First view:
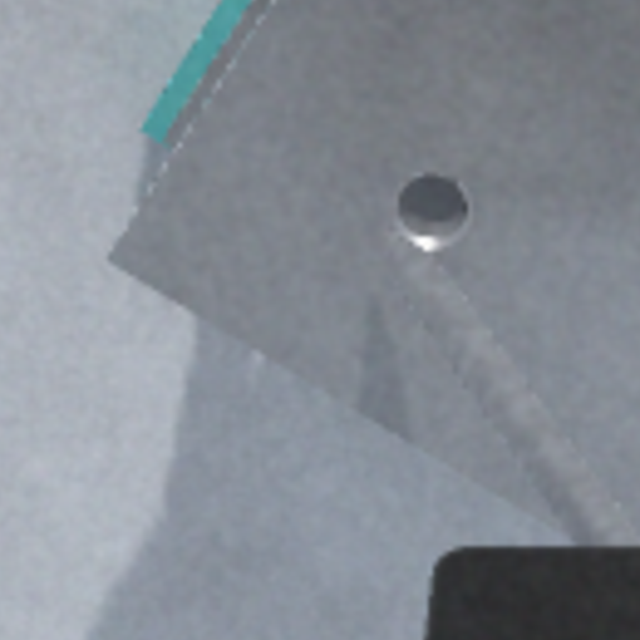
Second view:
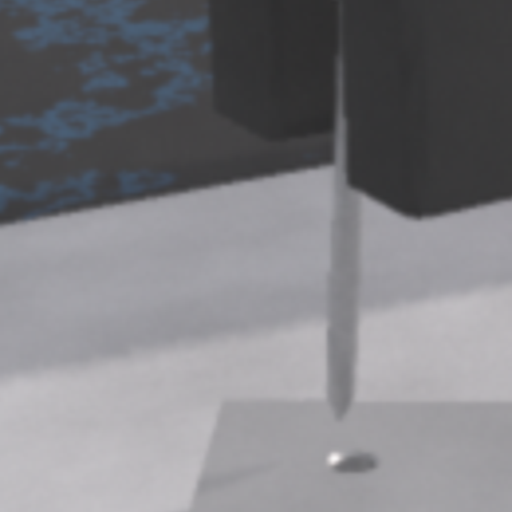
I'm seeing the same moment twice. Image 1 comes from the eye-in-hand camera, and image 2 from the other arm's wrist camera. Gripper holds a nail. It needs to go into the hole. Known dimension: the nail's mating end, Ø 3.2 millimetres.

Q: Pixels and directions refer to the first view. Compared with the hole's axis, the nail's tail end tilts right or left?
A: Right

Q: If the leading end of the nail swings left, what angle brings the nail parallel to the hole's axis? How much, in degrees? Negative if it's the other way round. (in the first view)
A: -27

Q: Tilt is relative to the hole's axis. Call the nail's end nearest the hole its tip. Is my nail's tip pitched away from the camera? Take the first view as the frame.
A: No.

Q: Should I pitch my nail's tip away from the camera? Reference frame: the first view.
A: Yes.

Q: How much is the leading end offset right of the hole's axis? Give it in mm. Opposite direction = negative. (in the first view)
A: -2.7

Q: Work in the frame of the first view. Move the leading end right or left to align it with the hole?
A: Right
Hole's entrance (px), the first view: (432, 210)
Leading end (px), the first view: (387, 231)
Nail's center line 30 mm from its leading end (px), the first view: (584, 509)
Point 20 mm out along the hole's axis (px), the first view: (410, 340)
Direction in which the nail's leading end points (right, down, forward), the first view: [-0.43, -0.58, 0.69]
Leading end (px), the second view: (339, 420)
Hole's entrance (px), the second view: (353, 462)
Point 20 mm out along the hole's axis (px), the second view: (347, 284)
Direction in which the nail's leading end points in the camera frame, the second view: [-0.08, 0.61, 0.79]
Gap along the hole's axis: 3.8 mm
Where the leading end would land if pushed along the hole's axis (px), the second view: (340, 453)
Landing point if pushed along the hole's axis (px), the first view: (391, 209)

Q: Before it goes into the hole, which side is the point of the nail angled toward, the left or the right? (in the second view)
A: It's angled toward the left.
